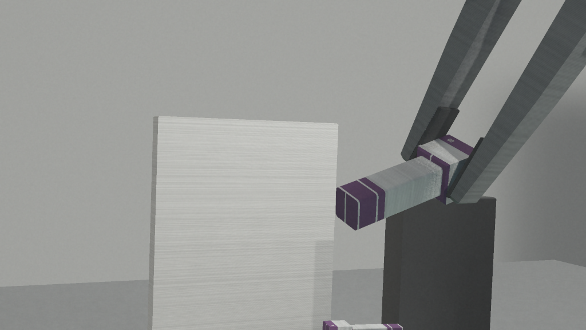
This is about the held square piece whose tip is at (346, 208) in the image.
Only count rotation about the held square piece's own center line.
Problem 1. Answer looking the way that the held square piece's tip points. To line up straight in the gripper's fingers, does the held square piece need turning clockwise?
No
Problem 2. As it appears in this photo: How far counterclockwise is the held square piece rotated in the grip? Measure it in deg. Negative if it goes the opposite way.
11.0
